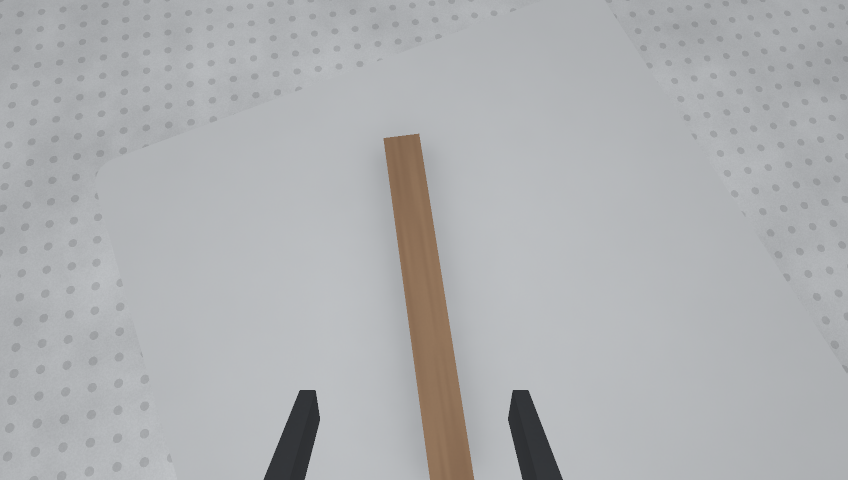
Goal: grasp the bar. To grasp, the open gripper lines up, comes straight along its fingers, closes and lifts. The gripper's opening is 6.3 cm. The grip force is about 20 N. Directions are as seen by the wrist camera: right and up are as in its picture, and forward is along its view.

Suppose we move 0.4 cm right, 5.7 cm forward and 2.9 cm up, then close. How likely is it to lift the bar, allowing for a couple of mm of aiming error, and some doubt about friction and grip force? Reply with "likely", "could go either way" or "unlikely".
could go either way

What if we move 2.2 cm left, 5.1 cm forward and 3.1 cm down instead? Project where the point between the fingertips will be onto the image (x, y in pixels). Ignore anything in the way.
[368, 425]

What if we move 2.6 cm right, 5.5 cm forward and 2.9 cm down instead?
[471, 418]
